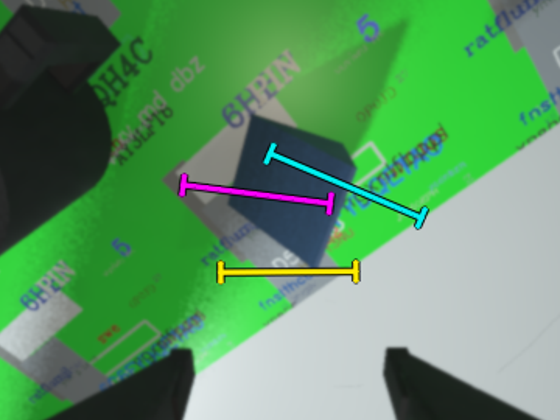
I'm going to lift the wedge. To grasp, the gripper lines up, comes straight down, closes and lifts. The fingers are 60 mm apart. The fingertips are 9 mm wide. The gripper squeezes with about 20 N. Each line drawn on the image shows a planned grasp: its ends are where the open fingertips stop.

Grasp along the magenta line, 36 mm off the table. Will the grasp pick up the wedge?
No
